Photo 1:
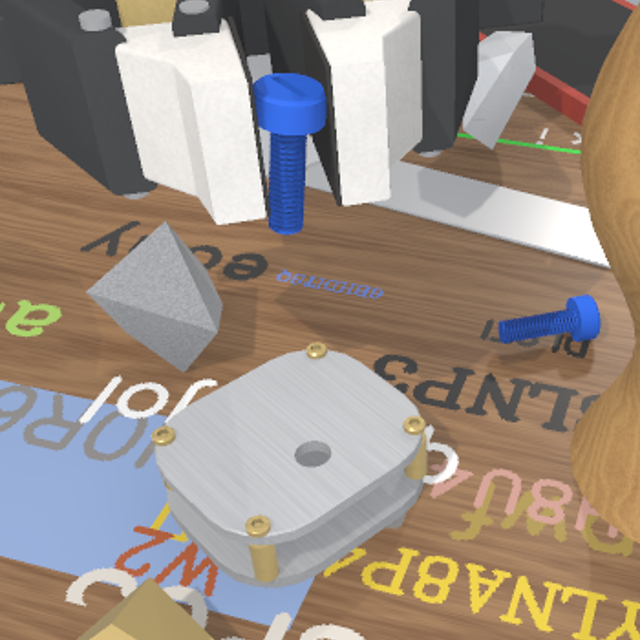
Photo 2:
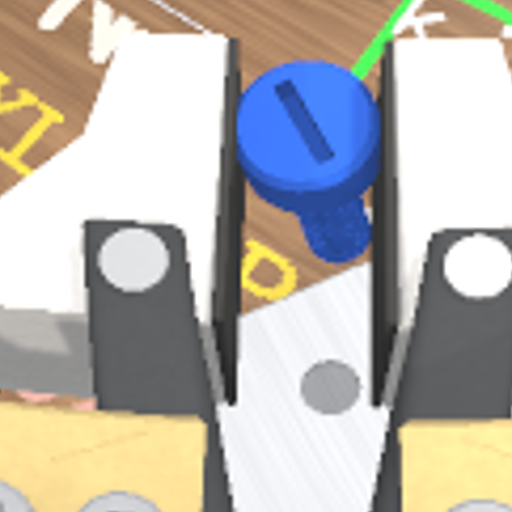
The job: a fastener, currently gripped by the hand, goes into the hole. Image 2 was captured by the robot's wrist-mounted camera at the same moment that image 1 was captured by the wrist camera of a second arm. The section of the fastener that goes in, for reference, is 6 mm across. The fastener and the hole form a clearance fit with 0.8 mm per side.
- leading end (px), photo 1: (285, 225)
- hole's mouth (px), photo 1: (313, 453)
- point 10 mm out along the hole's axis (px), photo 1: (308, 418)
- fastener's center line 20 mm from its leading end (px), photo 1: (289, 114)
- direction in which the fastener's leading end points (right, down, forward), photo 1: [-0.13, 0.76, 0.64]
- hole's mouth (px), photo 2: (330, 387)
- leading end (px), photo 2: (339, 235)
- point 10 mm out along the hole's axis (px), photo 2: (332, 366)
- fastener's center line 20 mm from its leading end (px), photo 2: (311, 145)
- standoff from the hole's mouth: 54.8 mm
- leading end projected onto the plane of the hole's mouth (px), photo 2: (327, 388)
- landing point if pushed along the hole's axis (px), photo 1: (314, 453)

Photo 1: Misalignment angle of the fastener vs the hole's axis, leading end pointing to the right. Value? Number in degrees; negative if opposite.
-8
